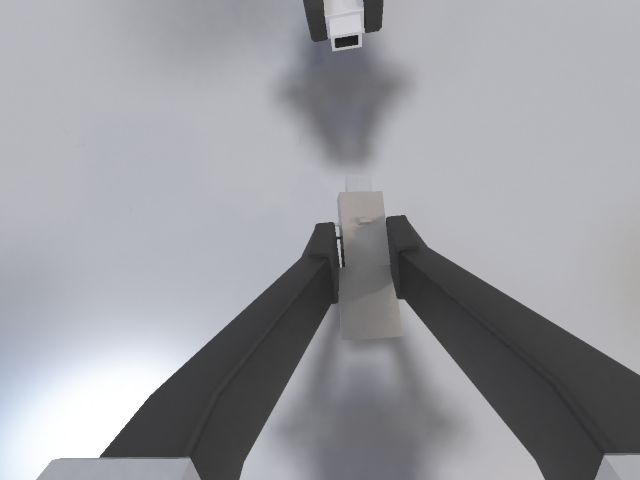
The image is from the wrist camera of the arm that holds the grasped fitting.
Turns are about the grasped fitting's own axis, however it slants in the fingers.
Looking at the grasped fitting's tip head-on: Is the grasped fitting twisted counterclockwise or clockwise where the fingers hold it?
Counterclockwise
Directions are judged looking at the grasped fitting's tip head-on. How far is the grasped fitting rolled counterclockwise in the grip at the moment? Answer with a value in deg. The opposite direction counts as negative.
12.6
